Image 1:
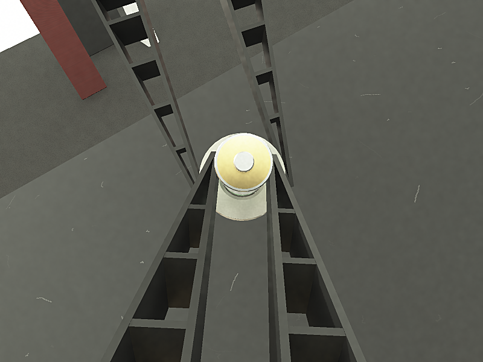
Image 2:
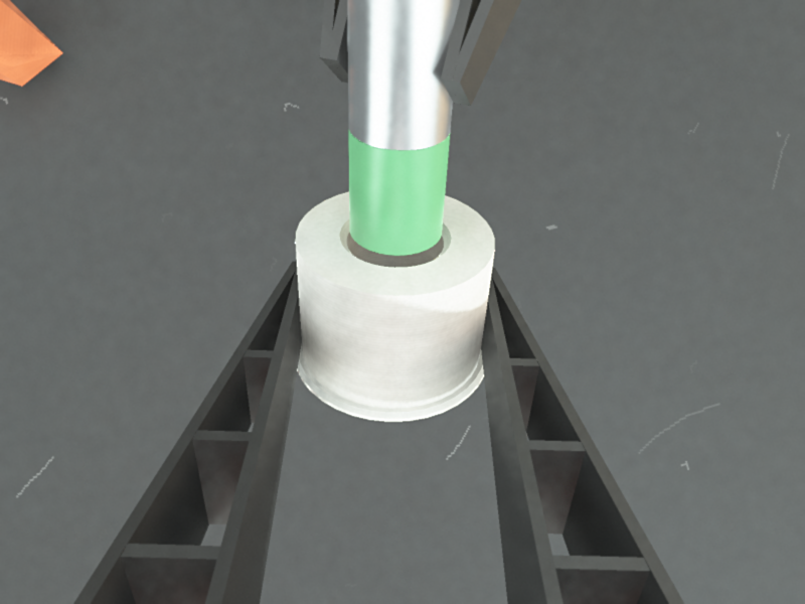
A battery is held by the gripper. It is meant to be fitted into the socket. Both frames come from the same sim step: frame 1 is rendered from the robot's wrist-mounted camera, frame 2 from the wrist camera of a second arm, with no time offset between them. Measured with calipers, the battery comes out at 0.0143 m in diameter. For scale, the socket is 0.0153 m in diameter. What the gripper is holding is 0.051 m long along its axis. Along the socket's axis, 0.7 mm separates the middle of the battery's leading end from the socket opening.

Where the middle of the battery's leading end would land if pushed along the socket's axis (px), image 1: (242, 175)
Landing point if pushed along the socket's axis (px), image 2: (395, 235)
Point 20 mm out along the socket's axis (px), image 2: (400, 113)
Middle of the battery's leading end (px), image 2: (395, 231)
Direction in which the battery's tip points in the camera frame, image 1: [0.00, 0.06, 1.00]
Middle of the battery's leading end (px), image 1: (242, 175)
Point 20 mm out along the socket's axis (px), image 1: (242, 171)

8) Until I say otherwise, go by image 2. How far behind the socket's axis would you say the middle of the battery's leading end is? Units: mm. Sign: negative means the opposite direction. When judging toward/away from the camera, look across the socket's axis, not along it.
0
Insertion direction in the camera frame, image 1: [0.00, 0.06, 1.00]
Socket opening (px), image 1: (242, 175)
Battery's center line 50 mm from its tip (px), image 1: (243, 162)
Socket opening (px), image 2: (395, 235)
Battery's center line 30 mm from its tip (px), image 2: (402, 34)
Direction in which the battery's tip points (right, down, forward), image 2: [-0.04, 0.79, 0.61]
